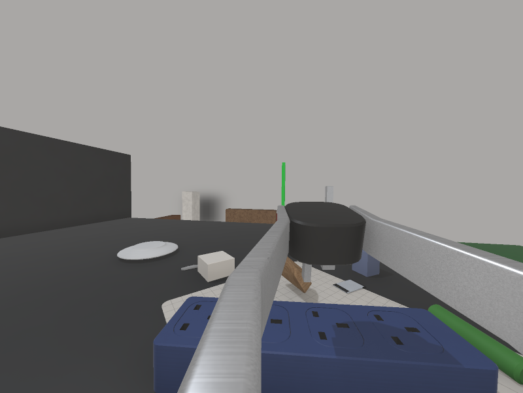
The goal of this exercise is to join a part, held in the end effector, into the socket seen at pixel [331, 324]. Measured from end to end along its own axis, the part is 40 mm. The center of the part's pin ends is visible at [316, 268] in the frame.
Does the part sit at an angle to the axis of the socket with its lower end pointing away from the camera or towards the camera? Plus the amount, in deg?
10.8° away

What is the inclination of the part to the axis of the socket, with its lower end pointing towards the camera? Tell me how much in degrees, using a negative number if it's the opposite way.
-10.8

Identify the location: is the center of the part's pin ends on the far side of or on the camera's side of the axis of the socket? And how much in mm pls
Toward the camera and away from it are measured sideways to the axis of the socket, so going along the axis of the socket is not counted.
14.0 mm to the camera's side

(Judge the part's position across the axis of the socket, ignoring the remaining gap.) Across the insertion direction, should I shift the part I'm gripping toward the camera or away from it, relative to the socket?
I should shift it away from the camera.

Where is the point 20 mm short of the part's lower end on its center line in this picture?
[318, 241]

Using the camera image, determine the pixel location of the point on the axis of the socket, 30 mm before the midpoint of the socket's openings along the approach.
[332, 284]

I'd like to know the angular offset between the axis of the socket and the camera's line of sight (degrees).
55.8

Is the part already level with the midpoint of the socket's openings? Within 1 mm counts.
No

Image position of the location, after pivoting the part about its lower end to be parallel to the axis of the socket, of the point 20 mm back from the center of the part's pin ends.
[317, 238]
